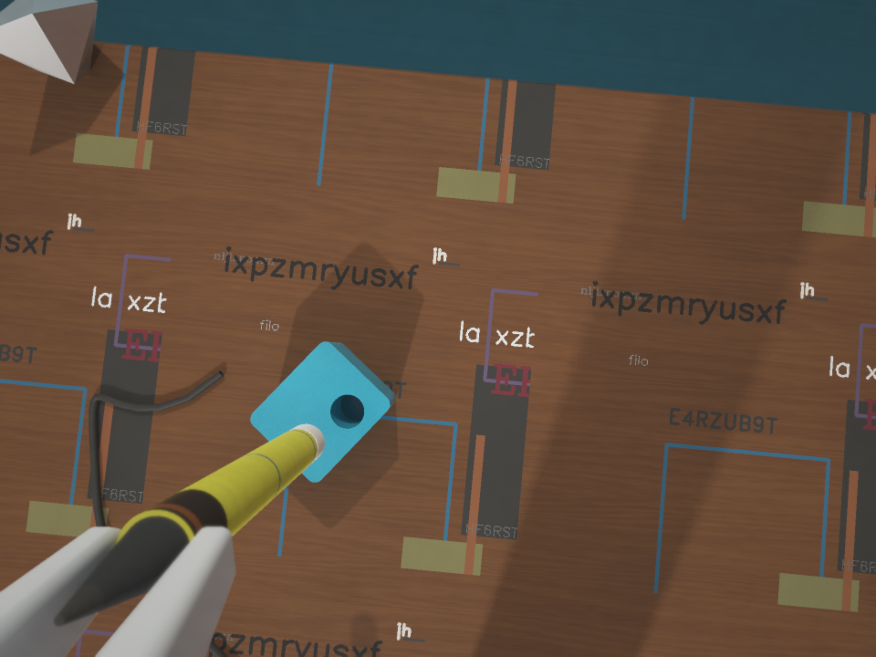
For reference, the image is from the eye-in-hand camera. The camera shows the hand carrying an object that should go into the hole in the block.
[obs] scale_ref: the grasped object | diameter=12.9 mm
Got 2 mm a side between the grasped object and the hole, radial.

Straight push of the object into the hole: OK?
Yes. It's lined up and straight, so slide it straight in.
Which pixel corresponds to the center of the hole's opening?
[347, 411]
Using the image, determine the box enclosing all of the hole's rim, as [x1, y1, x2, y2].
[330, 394, 364, 428]
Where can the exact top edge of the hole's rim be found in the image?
[347, 394]
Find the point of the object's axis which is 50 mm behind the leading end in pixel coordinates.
[251, 482]
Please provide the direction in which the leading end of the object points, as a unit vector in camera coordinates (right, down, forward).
[0.00, 0.04, 1.00]
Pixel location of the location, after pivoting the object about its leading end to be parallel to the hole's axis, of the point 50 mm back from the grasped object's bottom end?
[251, 481]
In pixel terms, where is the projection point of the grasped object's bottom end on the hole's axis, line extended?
[305, 440]
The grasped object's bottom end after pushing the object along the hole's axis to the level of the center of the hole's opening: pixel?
[348, 413]
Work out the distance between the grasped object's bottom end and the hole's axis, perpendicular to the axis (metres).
0.0009 m
